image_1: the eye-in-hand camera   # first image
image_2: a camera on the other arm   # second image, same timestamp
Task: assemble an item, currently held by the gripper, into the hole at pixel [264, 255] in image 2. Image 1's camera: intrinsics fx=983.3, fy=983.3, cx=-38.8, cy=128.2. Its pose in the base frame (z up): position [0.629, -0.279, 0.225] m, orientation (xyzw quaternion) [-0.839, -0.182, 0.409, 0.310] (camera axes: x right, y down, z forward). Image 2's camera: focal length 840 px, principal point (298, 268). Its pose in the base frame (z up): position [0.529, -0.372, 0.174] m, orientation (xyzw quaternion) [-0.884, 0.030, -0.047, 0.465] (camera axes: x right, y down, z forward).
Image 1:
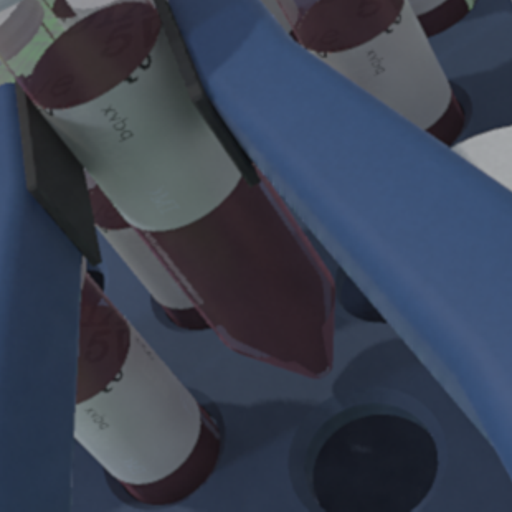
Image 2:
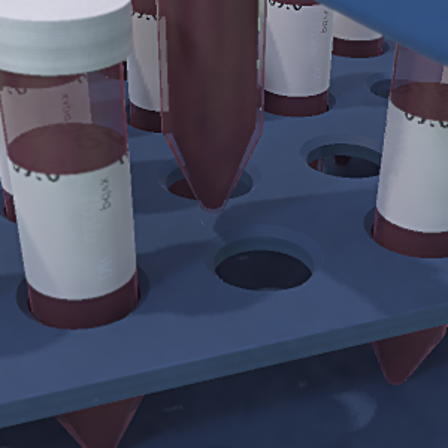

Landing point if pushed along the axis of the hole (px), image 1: (331, 385)
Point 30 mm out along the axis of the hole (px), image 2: (268, 127)
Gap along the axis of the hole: 0.0060 m
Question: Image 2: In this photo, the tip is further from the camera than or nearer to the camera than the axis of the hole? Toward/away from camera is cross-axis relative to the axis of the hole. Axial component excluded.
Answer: Further
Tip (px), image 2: (212, 206)
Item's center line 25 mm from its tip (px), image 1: (256, 281)
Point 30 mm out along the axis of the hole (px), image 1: (288, 353)
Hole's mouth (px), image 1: (364, 455)
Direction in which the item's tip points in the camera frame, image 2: [-0.06, 0.82, 0.56]
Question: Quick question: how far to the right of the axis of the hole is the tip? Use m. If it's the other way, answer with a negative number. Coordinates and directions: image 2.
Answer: -0.0113
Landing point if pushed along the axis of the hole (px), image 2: (212, 230)
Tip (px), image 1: (318, 366)
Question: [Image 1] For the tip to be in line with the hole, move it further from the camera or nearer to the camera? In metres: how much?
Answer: 0.0148 m nearer
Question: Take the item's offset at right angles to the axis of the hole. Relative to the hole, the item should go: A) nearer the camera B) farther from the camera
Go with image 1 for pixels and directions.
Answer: A
